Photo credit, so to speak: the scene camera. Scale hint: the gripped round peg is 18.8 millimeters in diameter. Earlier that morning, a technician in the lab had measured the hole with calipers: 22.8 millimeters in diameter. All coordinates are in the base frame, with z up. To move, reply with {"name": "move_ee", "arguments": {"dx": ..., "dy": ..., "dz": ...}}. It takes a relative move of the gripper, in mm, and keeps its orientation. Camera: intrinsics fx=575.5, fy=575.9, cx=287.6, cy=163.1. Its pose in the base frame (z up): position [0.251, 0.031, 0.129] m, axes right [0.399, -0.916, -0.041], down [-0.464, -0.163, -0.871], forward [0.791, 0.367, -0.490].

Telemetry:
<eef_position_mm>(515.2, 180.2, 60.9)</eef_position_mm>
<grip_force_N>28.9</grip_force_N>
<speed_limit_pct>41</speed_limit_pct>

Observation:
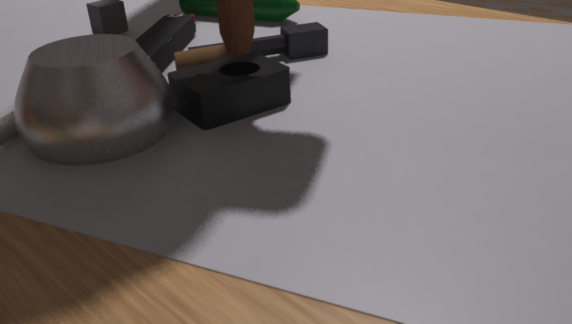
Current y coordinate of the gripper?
180.2 mm

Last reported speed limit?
41%
